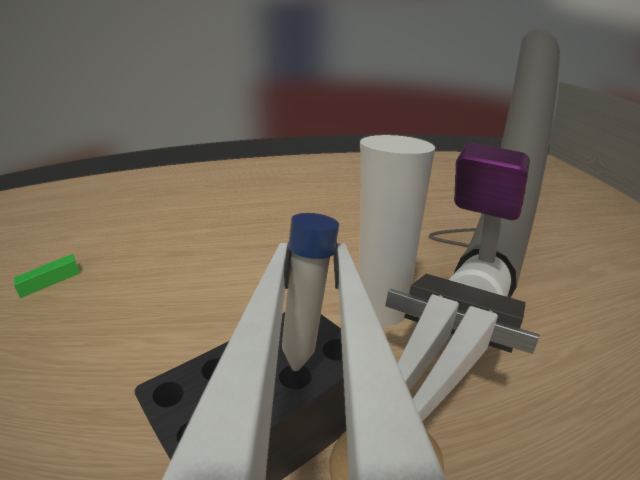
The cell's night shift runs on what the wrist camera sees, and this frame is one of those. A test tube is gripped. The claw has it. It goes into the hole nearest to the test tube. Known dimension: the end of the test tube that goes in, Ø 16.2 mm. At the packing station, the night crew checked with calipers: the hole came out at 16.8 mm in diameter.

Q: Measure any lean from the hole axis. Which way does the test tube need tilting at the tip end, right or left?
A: Right
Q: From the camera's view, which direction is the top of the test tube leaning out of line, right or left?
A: Right
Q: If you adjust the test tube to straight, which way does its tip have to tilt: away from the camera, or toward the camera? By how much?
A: Away from the camera, 5 degrees
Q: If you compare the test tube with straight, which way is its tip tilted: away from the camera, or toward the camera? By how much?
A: Toward the camera, 5 degrees
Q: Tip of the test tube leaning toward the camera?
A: Yes
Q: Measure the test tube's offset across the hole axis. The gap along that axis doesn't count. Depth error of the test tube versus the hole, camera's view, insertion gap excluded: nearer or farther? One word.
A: farther
